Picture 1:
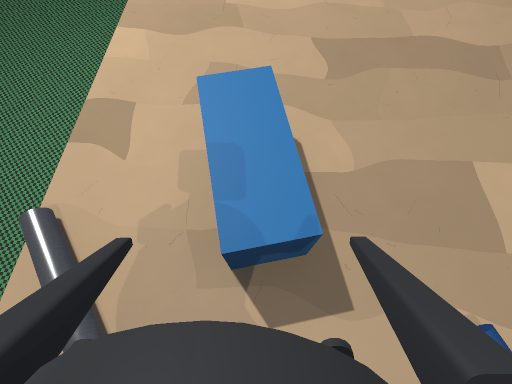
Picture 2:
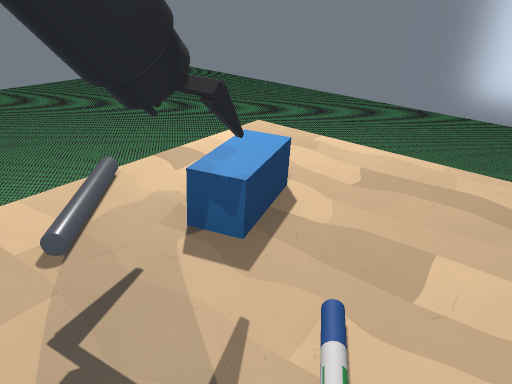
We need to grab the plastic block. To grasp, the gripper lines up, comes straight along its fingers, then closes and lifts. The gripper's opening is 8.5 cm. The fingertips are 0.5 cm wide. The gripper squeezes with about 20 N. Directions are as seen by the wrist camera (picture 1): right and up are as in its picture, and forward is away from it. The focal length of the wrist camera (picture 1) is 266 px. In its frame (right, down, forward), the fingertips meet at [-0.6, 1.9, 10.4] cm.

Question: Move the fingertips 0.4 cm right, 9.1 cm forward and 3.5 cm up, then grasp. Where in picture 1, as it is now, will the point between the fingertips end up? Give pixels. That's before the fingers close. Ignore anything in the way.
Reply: [252, 170]

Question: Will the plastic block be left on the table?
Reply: No.
